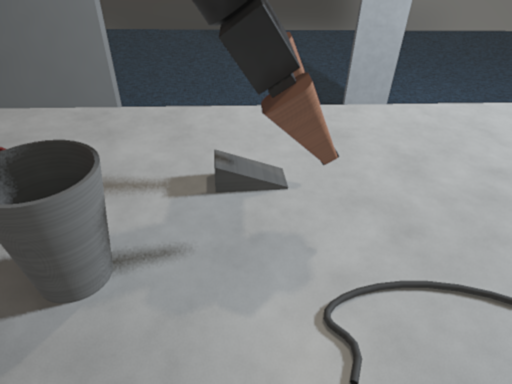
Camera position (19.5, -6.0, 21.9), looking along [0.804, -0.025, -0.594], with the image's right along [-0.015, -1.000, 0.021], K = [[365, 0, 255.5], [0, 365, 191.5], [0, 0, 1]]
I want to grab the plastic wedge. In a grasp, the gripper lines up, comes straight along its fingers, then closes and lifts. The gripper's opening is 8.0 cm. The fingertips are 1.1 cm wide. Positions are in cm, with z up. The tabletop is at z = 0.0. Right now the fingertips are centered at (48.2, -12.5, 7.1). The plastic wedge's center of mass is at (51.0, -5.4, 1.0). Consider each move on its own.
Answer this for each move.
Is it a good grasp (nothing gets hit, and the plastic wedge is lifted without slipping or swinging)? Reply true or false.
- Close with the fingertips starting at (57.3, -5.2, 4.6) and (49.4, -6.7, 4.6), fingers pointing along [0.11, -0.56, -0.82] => false
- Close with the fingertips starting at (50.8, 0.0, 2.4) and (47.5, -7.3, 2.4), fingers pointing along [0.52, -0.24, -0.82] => false
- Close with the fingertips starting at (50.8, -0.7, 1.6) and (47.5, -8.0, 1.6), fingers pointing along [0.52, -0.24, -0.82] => false
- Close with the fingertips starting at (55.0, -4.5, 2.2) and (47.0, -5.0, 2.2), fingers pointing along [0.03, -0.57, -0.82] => true
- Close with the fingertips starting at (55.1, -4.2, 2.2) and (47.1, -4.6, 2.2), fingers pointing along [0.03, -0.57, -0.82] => true
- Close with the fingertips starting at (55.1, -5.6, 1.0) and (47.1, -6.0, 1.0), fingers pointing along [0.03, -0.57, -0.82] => true
